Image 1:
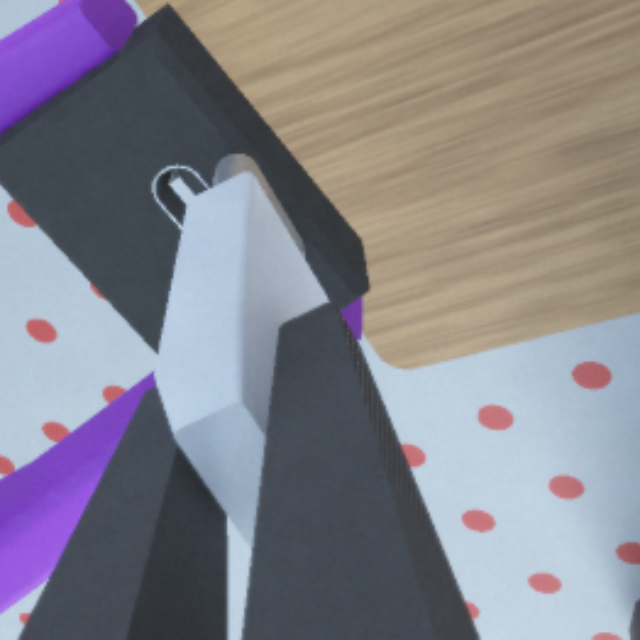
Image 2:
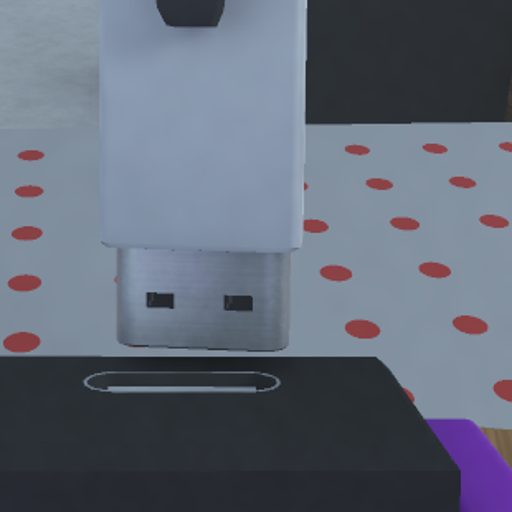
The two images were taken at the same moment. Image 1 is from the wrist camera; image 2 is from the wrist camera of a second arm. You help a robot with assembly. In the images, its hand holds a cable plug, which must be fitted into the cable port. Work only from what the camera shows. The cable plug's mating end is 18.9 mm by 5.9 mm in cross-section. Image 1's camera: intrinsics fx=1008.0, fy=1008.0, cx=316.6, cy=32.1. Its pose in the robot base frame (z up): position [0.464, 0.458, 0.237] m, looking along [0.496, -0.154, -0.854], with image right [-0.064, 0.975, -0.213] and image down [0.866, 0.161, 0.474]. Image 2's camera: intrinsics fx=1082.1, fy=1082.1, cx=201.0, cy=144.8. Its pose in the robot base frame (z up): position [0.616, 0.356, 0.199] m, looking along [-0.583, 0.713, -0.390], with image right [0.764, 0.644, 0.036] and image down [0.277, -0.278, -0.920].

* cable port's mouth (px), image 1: (207, 223)
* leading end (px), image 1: (260, 211)
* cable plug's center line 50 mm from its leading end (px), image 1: (250, 471)
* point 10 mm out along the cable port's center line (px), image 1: (202, 259)
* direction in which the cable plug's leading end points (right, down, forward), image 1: [-0.04, -0.29, 0.96]
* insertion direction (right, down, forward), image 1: [-0.04, -0.29, 0.96]
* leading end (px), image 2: (202, 342)
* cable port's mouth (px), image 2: (182, 381)
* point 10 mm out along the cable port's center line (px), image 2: (182, 284)
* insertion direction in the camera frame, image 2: [-0.01, 1.00, 0.08]
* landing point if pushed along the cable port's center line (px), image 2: (201, 361)
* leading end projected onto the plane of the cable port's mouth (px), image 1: (260, 204)
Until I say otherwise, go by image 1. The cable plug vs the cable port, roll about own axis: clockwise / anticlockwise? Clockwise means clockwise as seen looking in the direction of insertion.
clockwise
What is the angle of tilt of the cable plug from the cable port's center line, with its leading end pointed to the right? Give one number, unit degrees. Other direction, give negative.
0
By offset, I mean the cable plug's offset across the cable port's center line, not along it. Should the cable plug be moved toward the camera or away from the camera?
away from the camera
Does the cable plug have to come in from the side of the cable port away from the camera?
No
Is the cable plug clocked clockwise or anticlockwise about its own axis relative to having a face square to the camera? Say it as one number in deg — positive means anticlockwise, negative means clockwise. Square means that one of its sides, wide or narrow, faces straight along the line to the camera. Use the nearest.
31
